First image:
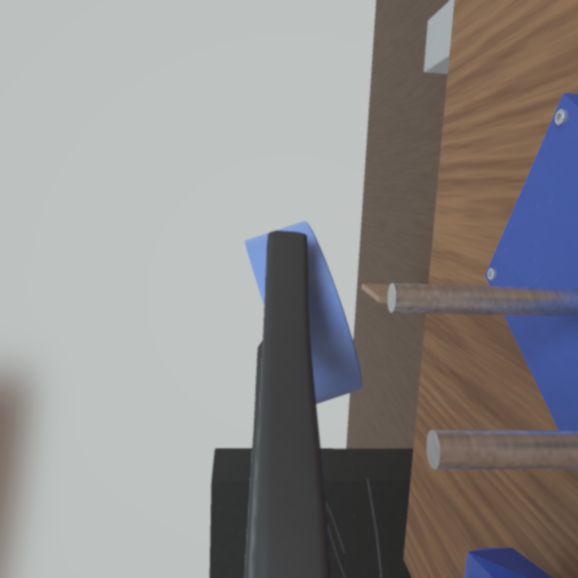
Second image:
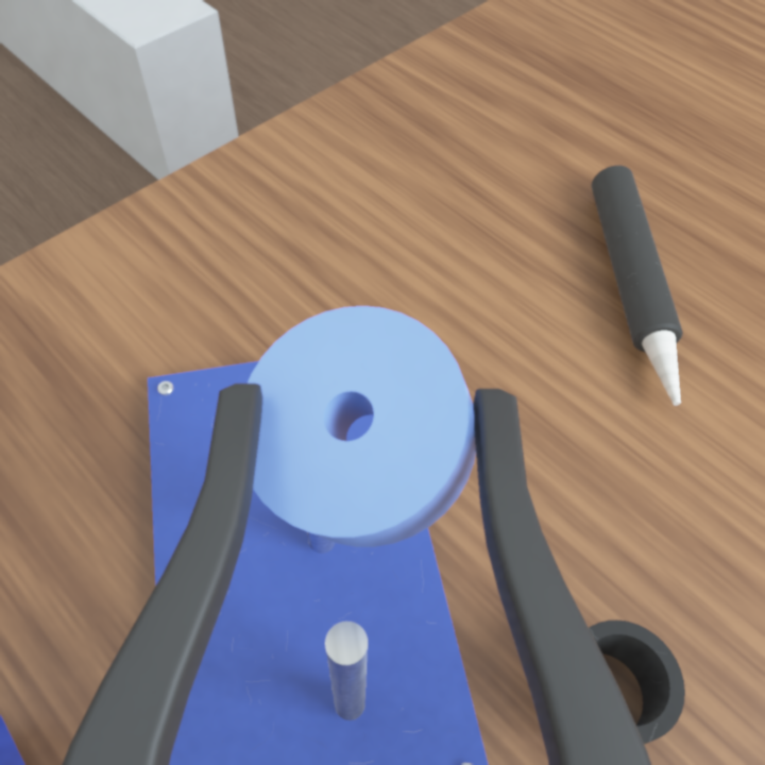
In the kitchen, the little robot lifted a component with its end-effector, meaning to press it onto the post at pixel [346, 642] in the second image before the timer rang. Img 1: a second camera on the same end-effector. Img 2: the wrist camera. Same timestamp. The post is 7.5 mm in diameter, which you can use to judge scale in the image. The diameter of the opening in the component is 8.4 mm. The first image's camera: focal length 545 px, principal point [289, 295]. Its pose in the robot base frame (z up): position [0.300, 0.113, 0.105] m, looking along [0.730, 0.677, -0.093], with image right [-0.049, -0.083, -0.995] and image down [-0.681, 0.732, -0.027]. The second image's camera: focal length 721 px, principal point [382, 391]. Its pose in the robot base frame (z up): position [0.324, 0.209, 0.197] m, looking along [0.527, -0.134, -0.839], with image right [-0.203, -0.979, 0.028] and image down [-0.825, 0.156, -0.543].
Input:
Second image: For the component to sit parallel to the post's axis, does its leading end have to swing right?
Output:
no
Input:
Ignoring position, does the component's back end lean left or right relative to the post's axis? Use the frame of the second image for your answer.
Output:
left
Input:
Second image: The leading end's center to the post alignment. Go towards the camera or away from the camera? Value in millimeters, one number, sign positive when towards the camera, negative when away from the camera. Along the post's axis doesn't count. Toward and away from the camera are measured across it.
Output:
31
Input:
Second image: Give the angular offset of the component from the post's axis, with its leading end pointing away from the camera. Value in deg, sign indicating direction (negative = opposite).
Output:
14
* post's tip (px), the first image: [433, 449]
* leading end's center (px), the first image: [332, 304]
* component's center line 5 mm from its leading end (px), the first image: [310, 311]
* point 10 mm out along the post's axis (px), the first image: [382, 449]
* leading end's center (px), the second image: [369, 437]
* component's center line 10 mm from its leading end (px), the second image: [354, 422]
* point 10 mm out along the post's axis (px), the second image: [345, 627]
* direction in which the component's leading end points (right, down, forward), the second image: [0.23, 0.31, 0.92]
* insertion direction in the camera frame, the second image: [-0.03, 0.54, 0.84]
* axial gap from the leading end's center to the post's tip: 18 mm
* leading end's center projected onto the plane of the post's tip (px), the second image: [368, 481]
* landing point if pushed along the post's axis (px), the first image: [411, 306]
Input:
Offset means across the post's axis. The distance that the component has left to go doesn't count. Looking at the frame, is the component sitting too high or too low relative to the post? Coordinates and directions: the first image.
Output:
Too high
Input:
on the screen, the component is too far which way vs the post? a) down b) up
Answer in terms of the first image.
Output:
b
